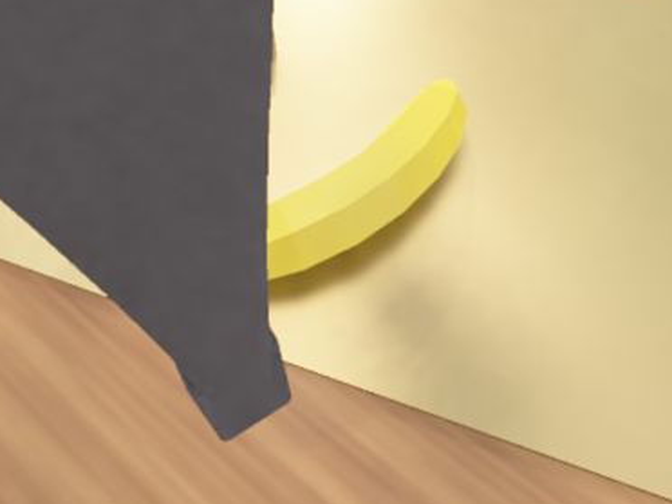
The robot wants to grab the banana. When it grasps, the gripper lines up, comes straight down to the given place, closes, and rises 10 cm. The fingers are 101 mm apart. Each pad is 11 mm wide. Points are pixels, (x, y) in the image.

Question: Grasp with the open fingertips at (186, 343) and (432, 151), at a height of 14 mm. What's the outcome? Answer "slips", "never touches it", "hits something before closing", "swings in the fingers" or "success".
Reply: hits something before closing
